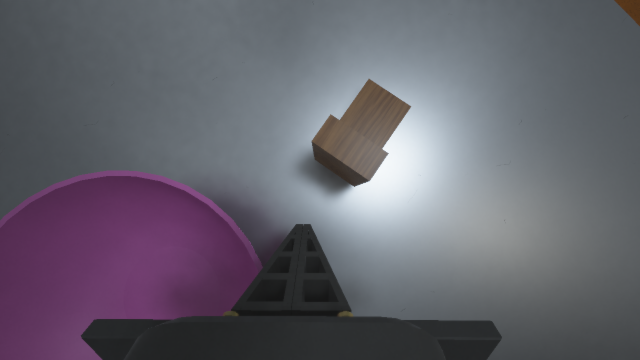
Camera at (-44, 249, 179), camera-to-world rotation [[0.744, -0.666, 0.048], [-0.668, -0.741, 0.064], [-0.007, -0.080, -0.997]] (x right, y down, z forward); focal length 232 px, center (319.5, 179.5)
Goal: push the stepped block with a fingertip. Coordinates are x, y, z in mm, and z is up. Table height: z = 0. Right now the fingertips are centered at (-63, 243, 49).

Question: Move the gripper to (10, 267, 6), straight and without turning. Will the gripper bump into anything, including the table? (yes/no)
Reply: yes

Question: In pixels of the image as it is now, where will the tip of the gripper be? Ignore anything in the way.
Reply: (358, 134)

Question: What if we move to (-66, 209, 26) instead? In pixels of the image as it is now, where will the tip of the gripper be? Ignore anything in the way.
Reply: (337, 267)

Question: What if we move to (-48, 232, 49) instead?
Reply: (336, 225)
